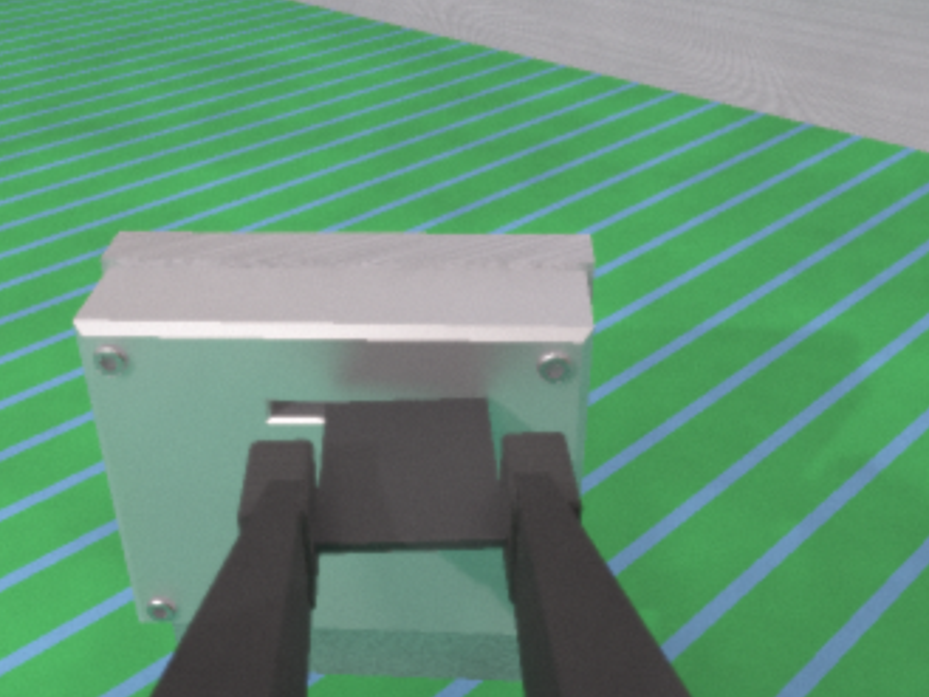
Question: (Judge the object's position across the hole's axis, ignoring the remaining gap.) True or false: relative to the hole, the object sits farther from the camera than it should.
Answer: False
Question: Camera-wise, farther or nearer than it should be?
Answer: Nearer
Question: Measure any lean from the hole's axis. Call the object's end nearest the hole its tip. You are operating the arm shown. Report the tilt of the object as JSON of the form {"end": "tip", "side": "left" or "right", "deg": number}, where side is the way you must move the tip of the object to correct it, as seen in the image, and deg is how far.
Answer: {"end": "tip", "side": "right", "deg": 5}
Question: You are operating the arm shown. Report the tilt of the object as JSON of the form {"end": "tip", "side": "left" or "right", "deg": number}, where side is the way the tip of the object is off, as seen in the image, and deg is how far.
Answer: {"end": "tip", "side": "left", "deg": 5}
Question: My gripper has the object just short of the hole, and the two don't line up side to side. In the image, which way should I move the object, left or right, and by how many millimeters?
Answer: Left, 8 mm
